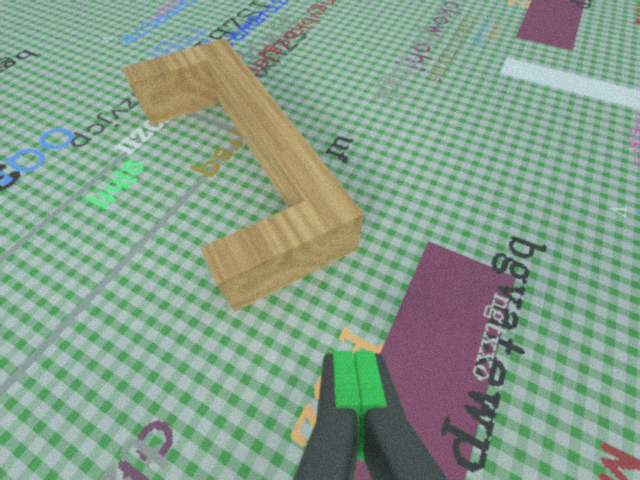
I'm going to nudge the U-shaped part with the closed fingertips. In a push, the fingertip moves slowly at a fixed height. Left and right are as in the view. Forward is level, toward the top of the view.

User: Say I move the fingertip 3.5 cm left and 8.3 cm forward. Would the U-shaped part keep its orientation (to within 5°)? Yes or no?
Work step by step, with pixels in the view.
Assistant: The push goes from (353, 375) to (271, 191).
In the view, it goes mostly up.
The center of mass is at (248, 142). Projected to the push's height, it's at (244, 126).
The push's line passes through the center of mass.
Pushing up, through the center of mass, slides it with almost no turn.
Answer: Yes

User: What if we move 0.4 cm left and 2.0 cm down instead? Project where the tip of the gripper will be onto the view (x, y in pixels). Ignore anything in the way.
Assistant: (338, 384)

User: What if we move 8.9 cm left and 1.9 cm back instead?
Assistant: (76, 440)

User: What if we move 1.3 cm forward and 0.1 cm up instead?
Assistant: (351, 337)

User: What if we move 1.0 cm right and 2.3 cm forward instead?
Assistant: (375, 312)

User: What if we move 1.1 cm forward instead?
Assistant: (351, 342)
